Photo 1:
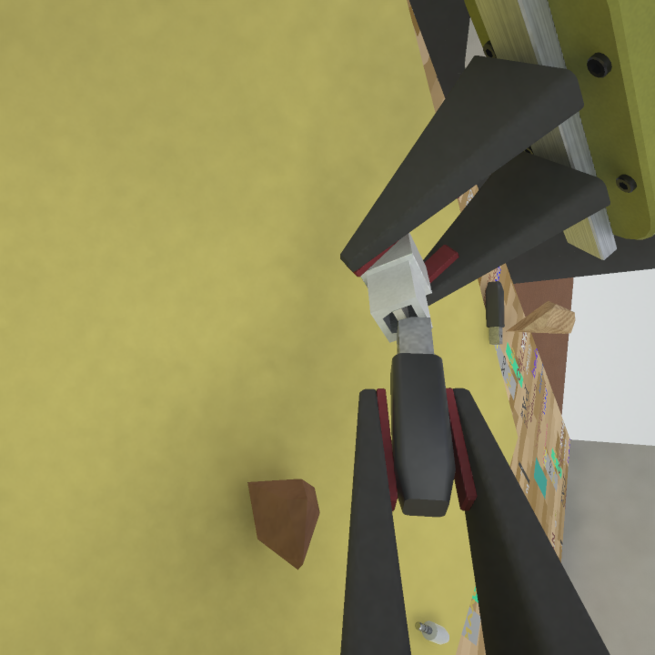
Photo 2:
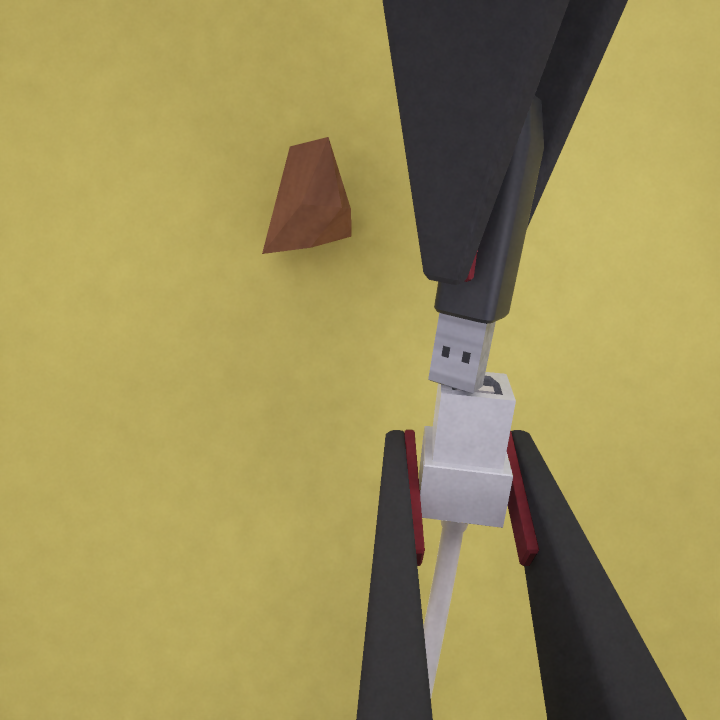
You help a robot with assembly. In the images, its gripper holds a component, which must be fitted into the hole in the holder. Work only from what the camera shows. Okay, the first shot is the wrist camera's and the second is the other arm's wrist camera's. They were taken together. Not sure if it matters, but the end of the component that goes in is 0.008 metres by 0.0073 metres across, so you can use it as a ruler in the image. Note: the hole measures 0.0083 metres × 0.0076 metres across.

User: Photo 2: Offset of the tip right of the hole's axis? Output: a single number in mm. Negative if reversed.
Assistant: -3
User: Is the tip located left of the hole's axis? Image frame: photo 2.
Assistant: Yes
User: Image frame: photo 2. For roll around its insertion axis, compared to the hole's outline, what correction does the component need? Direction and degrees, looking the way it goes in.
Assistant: Counterclockwise 26.0°
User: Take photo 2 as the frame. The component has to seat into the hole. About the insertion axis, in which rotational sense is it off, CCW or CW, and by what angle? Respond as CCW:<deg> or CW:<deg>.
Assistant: CW:26.0
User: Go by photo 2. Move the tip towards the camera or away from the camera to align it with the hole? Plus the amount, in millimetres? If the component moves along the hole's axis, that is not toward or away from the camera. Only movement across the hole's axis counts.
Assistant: Away, 2 mm
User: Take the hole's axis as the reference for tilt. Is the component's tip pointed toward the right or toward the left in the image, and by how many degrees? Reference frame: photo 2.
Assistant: Toward the left, 2.4°
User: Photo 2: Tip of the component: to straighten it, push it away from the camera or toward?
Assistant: Away
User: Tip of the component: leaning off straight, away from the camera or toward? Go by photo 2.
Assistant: Toward
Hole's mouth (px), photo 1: (402, 321)
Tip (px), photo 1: (412, 328)
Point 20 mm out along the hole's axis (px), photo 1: (413, 390)
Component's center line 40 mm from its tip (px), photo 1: (423, 486)
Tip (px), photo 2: (458, 382)
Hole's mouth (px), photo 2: (475, 383)
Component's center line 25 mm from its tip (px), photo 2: (486, 231)
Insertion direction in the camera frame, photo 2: [-0.06, 0.93, 0.37]
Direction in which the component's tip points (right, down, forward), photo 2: [-0.12, 0.94, 0.31]
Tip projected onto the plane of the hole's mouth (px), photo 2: (458, 384)
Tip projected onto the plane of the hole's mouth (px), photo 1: (412, 326)
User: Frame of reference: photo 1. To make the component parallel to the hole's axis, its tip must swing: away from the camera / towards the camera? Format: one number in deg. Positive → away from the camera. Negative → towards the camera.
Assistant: -1.9
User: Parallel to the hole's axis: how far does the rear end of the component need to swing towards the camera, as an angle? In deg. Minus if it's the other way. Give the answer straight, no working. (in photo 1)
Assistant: -1.9
